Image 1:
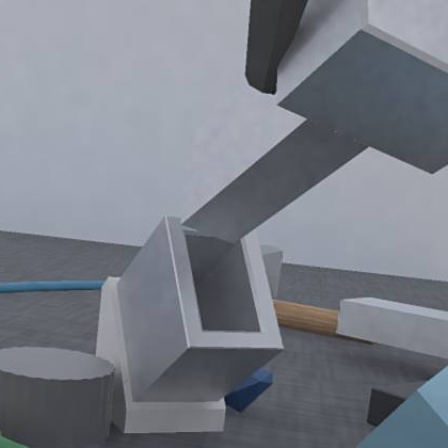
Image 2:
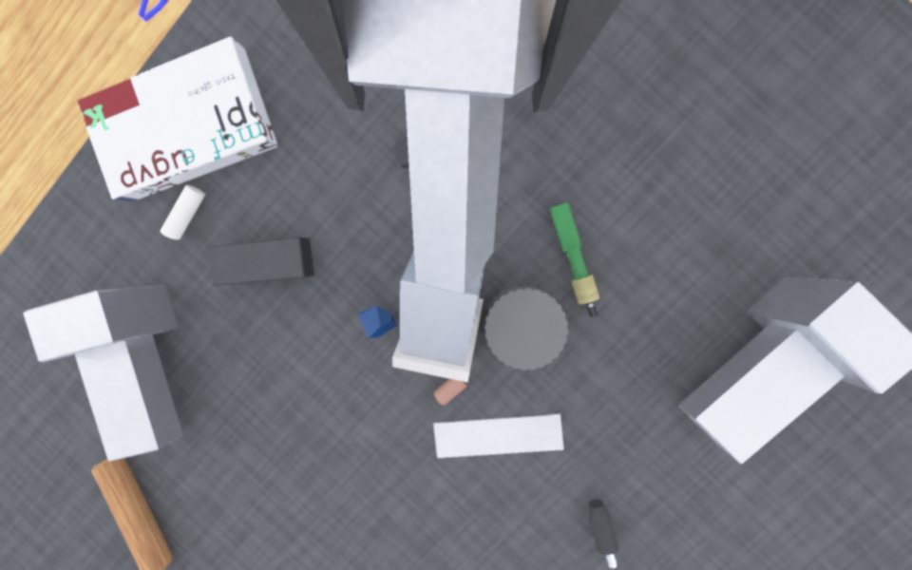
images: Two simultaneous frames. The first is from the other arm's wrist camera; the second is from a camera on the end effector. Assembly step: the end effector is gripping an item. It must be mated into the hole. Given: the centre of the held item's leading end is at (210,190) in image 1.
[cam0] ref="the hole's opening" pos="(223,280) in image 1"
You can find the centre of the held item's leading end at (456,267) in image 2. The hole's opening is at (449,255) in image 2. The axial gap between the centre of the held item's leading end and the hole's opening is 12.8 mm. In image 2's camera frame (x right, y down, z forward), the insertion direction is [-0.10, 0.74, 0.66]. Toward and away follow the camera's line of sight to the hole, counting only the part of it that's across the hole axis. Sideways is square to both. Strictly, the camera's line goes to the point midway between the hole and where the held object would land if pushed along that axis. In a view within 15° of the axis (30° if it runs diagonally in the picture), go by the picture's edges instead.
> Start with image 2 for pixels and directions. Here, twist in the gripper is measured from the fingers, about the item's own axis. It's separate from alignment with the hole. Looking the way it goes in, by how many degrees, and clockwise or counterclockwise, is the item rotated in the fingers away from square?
It's rotated 23° clockwise away from square.

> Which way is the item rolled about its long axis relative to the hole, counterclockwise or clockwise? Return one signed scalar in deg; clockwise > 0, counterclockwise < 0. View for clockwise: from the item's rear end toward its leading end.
13

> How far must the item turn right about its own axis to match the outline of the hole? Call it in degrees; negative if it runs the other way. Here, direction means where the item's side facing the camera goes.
13

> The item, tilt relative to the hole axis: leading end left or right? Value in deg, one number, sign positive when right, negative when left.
5

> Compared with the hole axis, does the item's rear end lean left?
Yes

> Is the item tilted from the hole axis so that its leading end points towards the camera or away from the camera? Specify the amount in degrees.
Towards, 7 deg

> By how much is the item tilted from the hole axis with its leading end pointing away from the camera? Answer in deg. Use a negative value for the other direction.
-7

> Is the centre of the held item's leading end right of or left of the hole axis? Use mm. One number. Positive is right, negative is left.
3.6

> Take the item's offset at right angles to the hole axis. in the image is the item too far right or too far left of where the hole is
too far right

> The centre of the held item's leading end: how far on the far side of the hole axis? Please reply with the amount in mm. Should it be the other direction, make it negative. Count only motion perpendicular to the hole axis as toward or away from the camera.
-23.3

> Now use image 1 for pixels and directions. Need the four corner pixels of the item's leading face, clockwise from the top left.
(189,140), (236,159), (230,242), (181,224)

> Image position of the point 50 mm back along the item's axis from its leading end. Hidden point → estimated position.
(321,95)

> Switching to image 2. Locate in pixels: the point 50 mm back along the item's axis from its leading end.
(458,122)

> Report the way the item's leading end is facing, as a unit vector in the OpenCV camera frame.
[-0.01, 0.82, 0.57]

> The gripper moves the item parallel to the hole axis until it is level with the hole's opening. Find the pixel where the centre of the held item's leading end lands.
(453,293)

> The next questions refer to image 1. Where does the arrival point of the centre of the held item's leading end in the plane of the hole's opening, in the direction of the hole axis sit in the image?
(192,214)
